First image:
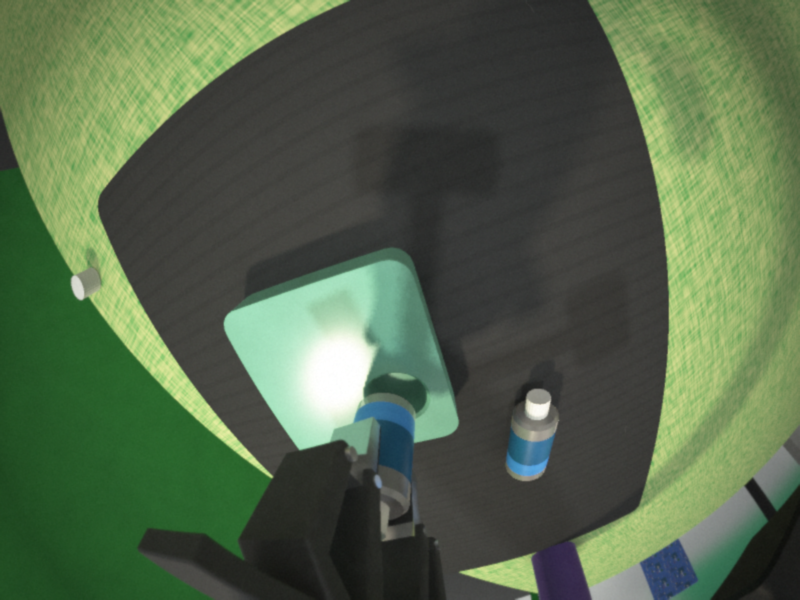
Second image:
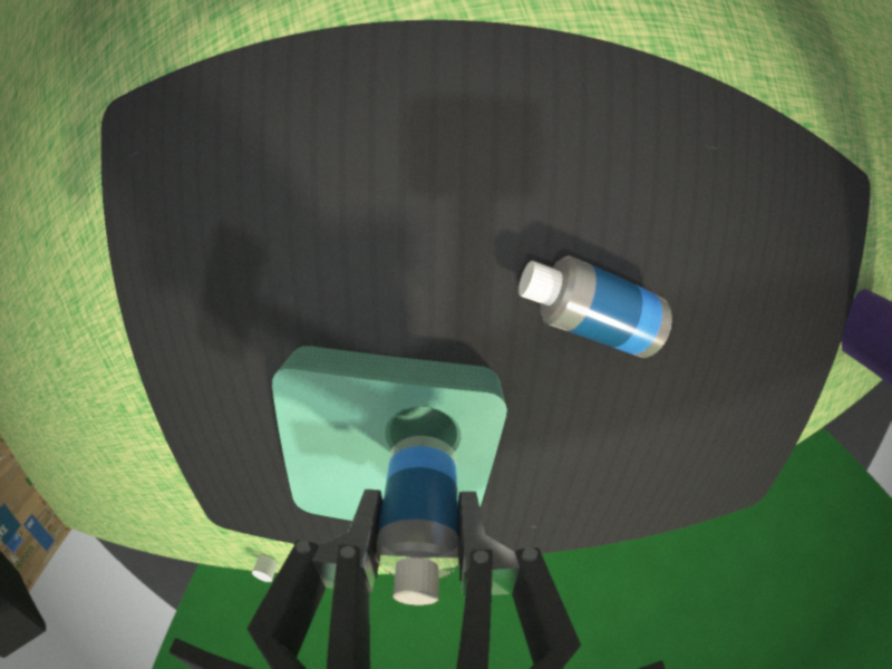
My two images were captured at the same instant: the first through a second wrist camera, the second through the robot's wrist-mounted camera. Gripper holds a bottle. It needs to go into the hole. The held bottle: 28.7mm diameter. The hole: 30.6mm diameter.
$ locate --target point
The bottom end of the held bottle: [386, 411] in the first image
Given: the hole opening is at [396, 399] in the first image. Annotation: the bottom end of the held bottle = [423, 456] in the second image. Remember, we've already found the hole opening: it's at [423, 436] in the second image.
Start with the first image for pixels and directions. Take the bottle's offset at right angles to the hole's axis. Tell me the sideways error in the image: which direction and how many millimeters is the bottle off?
Left, 4.7 mm
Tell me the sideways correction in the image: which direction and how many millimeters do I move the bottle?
Right, 4.7 mm
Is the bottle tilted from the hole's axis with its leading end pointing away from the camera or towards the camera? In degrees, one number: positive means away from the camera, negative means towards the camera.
-2
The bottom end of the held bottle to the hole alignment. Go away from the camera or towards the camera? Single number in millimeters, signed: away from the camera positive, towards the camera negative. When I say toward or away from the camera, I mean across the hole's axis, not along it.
-2.9
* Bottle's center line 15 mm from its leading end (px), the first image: [382, 434]
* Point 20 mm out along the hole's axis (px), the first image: [395, 426]
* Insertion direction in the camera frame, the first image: [0.03, -0.38, 0.92]
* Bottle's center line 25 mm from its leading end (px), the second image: [420, 501]
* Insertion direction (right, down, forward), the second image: [0.00, -0.40, 0.92]
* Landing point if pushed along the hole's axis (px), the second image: [423, 445]
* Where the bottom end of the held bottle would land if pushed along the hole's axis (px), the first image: [387, 402]
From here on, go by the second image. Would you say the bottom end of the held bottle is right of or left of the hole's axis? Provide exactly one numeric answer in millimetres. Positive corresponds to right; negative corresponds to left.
0.7
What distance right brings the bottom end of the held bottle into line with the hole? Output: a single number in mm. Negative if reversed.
-0.7
